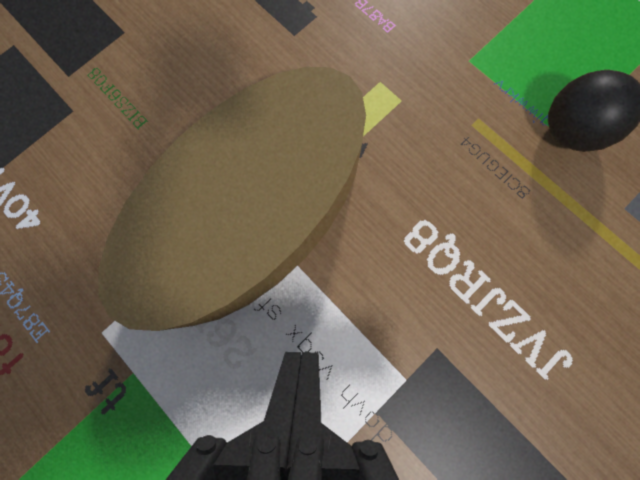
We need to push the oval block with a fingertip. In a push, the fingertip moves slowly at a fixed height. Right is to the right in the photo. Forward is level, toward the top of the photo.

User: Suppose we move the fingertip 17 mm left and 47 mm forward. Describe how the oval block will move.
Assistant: It slides along with almost no turn.

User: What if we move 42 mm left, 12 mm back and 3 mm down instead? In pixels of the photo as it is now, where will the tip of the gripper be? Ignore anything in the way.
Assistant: [190, 399]

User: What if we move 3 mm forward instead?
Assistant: [302, 360]
